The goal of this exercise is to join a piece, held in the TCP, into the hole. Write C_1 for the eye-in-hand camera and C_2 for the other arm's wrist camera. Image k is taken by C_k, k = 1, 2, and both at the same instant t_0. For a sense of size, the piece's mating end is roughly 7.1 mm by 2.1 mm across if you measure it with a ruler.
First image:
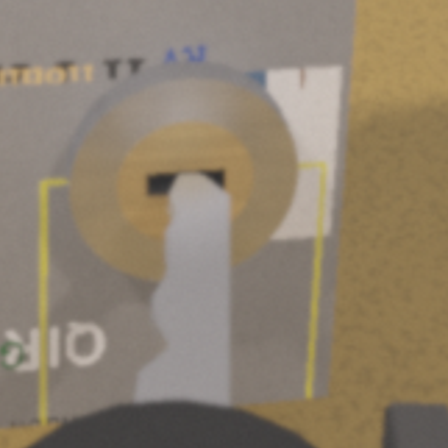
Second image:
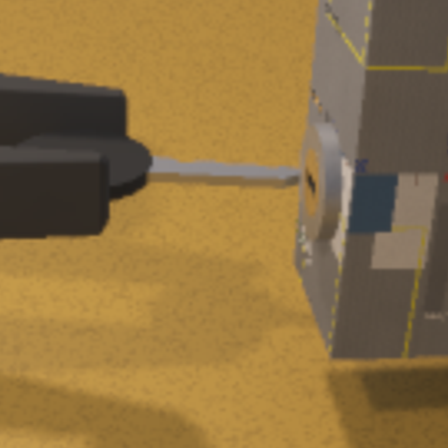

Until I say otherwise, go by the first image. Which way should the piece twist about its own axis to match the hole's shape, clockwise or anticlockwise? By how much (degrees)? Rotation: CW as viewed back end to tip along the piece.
0 degrees
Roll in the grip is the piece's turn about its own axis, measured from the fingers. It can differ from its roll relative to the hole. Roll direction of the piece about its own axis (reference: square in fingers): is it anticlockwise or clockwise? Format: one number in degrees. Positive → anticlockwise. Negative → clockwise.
0
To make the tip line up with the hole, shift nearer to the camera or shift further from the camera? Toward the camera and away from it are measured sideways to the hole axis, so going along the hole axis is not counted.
further
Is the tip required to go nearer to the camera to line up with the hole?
no
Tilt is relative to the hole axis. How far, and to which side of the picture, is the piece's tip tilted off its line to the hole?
10° to the right
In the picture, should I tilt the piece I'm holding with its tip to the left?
Yes
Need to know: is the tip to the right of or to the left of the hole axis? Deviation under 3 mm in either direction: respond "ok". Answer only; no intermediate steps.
ok
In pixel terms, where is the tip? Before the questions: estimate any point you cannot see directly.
(190, 183)
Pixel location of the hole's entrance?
(185, 182)
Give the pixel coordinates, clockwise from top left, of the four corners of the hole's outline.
(146, 173), (225, 168), (224, 191), (145, 196)
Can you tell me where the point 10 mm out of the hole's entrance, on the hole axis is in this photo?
(202, 249)
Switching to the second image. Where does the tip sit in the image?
(300, 176)
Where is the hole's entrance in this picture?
(311, 182)
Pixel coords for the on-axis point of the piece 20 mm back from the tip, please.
(193, 171)
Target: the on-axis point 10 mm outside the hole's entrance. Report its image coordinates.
(258, 182)
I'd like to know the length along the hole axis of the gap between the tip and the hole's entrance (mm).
2.3
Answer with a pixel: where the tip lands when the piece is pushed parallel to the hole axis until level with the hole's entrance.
(312, 176)
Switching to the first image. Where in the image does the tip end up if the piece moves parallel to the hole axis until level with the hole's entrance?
(186, 169)
